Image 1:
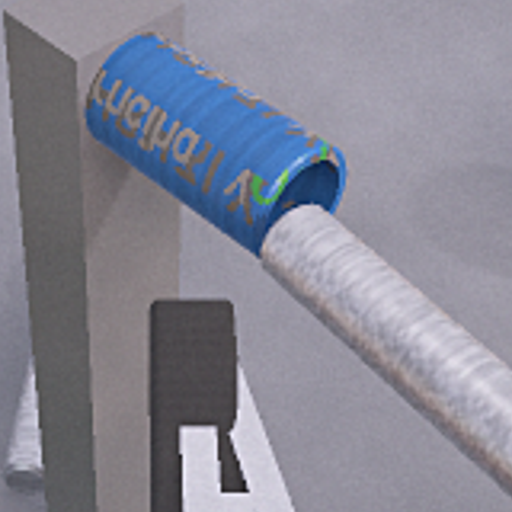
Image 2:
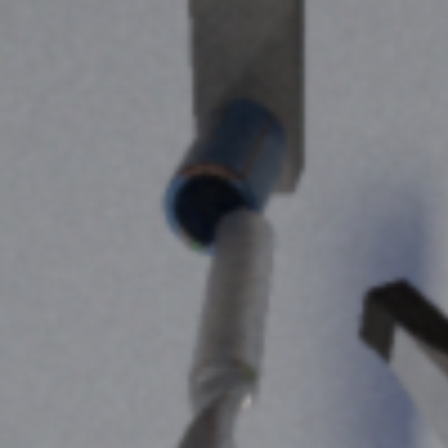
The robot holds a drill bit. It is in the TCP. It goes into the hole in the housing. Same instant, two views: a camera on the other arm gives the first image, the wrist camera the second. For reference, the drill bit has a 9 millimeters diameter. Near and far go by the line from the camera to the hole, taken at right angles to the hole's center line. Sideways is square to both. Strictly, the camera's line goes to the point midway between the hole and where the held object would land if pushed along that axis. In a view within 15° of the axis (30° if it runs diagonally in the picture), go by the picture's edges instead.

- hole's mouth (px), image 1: (302,207)
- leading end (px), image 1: (288,235)
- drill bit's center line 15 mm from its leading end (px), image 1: (382,318)
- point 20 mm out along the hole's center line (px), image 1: (443,304)
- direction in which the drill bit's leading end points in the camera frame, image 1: [-0.58, -0.60, 0.55]
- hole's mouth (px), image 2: (210,211)
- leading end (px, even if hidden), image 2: (245,235)
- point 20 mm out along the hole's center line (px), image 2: (183,268)
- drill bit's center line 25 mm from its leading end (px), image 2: (234,312)
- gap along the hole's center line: 3.4 mm
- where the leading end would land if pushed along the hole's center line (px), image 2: (249,226)
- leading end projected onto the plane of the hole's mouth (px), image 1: (265,218)
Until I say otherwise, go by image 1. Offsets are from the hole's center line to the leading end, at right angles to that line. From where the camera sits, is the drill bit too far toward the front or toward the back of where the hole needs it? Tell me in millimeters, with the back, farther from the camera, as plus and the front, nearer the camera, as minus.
-5.3 mm
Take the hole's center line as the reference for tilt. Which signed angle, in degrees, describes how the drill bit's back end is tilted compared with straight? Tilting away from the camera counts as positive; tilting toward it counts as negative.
-4°
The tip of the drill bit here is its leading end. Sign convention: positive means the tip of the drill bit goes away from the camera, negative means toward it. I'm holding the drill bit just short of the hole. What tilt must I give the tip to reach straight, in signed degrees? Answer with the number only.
-4
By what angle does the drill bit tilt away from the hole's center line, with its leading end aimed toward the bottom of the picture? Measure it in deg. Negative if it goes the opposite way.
-5
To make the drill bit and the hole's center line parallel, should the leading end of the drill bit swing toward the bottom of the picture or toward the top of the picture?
down
